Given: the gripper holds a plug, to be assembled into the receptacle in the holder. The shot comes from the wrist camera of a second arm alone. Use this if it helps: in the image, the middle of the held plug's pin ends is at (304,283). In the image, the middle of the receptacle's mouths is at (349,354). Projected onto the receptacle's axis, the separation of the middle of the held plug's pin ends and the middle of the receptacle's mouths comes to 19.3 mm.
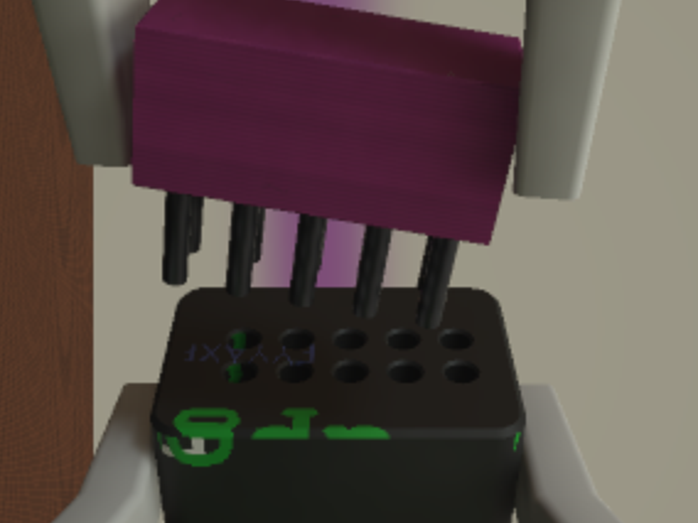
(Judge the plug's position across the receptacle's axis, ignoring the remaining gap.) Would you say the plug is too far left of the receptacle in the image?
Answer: Yes
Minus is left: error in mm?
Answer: -6.1 mm
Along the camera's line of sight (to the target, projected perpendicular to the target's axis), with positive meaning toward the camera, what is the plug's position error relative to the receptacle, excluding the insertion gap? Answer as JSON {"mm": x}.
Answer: {"mm": 10.6}
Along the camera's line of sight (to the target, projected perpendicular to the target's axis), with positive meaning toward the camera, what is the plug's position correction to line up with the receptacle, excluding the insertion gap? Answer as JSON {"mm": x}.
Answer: {"mm": -10.6}
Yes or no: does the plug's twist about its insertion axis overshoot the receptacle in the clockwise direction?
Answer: Yes
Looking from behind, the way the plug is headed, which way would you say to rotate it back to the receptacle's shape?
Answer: Counterclockwise.
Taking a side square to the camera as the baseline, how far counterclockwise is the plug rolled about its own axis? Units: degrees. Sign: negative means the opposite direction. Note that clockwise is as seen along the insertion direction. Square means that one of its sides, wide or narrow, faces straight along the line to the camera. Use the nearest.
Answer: -3
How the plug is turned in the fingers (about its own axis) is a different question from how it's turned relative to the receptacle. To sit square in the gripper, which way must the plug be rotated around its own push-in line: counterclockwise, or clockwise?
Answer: It must be rotated clockwise, by 8 degrees.
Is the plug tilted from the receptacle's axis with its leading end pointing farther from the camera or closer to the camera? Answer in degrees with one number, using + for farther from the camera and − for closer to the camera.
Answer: 0
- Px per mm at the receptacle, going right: 6.8
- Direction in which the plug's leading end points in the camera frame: [-0.14, 0.81, 0.57]
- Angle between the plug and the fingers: 10°
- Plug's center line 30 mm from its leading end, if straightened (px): (300,56)
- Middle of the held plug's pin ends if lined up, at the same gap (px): (351,241)
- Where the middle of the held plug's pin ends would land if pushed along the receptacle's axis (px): (307,400)
